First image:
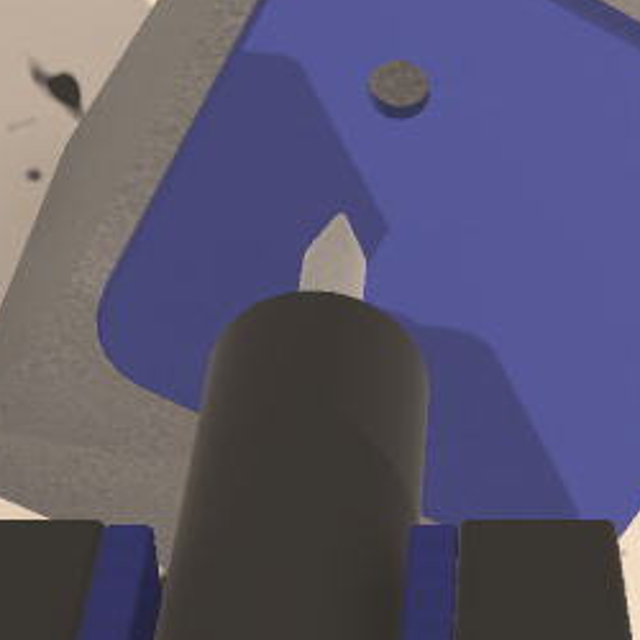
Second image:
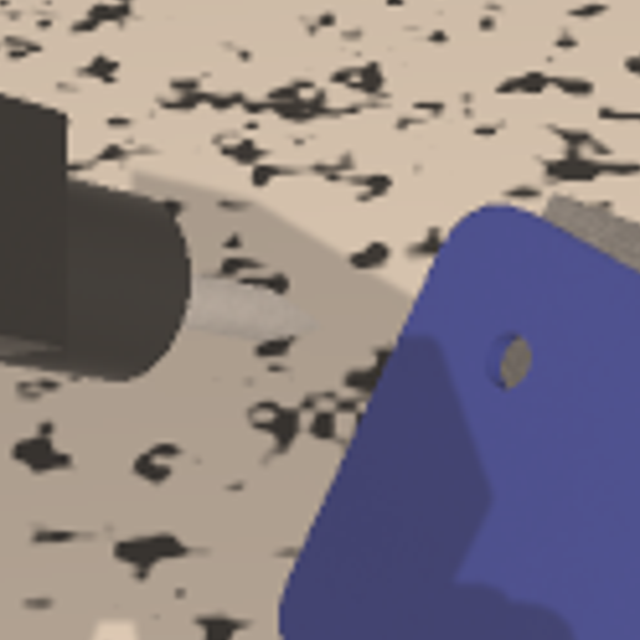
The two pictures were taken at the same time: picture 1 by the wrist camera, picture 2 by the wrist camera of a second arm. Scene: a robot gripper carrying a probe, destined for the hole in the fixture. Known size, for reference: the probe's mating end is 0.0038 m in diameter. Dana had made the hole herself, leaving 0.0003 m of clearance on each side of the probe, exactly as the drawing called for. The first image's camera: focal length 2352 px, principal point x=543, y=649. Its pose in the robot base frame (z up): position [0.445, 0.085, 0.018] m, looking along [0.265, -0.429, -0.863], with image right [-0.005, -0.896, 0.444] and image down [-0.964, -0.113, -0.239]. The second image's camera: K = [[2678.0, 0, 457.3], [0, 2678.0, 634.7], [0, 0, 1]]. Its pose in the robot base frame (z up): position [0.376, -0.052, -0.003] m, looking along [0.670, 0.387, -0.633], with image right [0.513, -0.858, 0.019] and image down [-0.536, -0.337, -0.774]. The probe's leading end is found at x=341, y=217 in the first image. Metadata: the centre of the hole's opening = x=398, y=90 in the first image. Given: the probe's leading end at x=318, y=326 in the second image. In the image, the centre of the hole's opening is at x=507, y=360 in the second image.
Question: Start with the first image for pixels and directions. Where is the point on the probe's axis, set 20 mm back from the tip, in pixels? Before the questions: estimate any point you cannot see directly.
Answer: x=317, y=397
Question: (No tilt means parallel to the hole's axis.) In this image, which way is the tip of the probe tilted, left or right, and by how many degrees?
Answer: Right, 2 degrees
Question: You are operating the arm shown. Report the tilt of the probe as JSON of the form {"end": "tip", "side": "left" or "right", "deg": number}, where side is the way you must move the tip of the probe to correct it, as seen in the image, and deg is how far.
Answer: {"end": "tip", "side": "left", "deg": 2}
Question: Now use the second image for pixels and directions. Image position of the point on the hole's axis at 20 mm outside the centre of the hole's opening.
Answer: x=337, y=315
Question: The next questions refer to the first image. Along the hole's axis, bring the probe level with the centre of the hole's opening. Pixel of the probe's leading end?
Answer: x=349, y=92
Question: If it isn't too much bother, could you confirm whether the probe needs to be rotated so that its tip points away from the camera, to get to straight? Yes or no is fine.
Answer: Yes
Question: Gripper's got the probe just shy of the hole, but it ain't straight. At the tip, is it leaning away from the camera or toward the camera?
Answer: Toward
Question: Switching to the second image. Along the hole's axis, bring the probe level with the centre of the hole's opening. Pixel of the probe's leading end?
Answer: x=472, y=366
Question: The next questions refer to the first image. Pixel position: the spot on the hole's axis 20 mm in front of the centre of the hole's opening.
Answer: x=394, y=229
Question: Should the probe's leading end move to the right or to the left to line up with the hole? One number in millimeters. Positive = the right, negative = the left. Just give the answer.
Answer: 3
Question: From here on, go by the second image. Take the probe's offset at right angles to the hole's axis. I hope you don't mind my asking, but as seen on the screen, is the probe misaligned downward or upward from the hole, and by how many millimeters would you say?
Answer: Downward, 1 mm
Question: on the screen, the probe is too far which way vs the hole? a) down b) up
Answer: a
